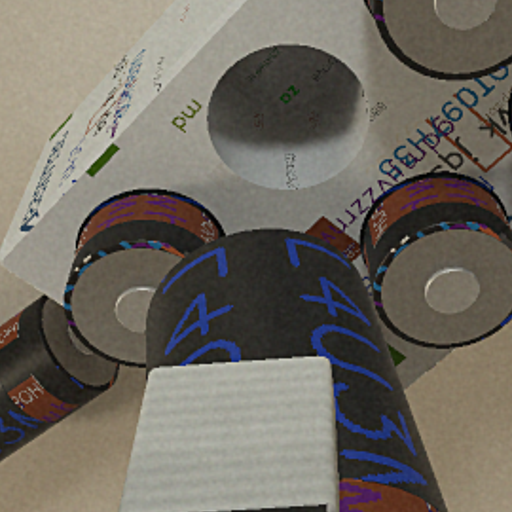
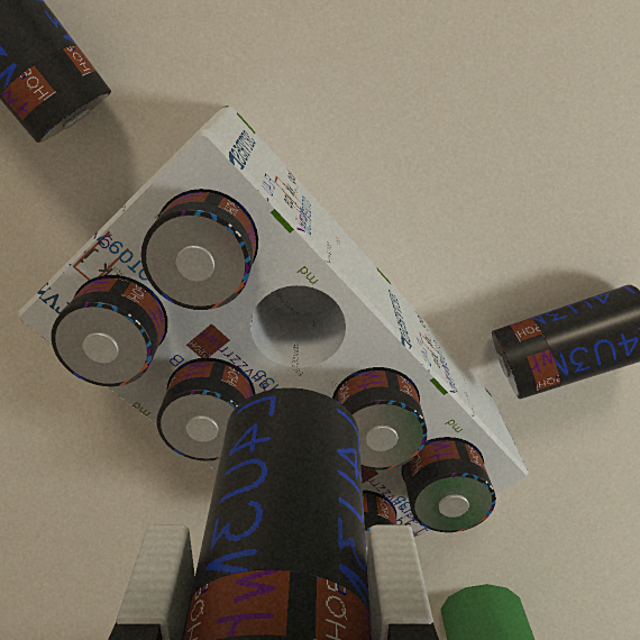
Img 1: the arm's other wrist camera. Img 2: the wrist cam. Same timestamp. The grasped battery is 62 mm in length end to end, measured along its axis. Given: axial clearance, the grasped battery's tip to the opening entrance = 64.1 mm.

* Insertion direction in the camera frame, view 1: [-0.06, -0.43, 0.90]
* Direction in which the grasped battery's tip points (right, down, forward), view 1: [-0.17, -0.44, 0.88]
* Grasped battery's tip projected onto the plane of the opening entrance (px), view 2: [298, 311]
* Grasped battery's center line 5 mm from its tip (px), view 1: [263, 343]
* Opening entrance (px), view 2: [298, 328]
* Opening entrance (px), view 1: [288, 119]
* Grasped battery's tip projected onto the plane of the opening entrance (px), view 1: [255, 122]
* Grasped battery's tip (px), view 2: [292, 435]

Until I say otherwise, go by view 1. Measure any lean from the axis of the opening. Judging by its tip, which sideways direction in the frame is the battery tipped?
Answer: Left

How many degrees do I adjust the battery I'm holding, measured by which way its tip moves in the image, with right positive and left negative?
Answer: 6°
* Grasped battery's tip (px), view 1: [258, 320]
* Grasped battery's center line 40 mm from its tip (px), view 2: [280, 600]

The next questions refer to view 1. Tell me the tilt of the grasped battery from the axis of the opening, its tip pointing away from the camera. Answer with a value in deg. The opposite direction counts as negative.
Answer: -1
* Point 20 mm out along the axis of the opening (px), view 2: [296, 359]
